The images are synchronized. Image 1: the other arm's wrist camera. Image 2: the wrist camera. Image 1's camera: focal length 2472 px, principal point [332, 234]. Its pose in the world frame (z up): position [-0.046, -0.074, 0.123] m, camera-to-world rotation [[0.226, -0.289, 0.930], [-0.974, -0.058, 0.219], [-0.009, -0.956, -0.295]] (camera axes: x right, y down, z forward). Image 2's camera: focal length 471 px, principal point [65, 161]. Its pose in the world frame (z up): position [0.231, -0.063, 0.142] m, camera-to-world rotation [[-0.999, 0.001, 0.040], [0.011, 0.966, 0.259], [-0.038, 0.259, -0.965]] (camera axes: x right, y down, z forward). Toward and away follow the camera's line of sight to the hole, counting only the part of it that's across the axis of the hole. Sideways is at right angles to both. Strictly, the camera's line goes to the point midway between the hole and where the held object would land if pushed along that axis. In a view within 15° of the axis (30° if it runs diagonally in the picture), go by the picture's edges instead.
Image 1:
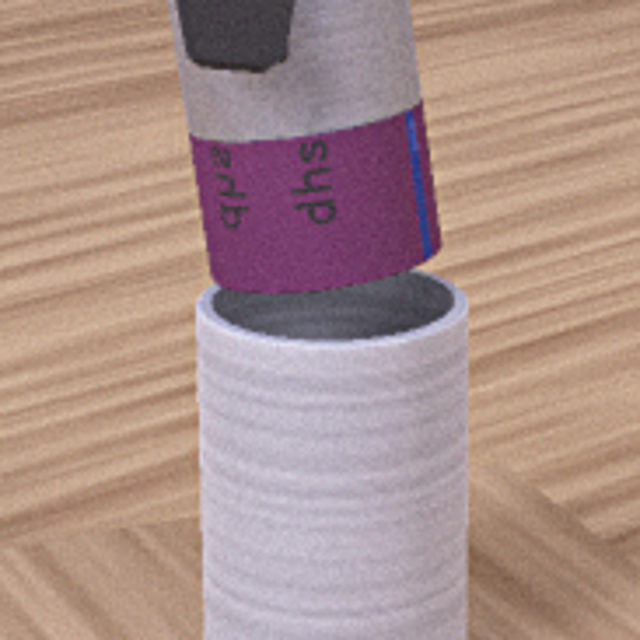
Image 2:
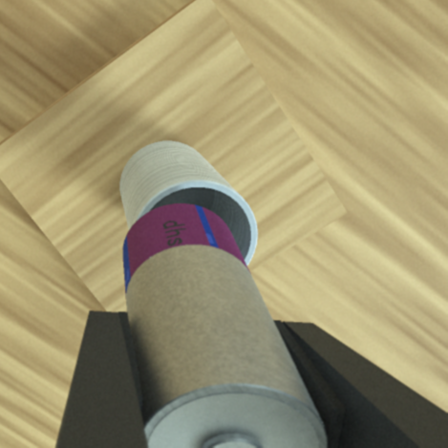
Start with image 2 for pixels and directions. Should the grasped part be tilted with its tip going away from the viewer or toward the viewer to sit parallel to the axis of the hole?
away
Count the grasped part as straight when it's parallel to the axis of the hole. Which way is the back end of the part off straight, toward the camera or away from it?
Away from the camera, by 6.6°.
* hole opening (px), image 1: [332, 299]
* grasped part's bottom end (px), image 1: [327, 262]
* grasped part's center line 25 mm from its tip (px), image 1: [294, 42]
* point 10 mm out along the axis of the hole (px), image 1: [331, 212]
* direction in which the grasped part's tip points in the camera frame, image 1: [0.14, 0.96, 0.23]
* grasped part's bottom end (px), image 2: [177, 251]
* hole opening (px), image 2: [194, 239]
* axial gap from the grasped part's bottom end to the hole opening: 3 mm
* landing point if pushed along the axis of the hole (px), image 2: [175, 246]
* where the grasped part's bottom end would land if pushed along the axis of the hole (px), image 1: [327, 285]
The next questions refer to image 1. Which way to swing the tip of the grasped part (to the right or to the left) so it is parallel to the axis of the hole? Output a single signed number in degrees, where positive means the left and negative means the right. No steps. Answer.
+7.6
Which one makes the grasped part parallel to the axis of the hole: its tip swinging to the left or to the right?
left
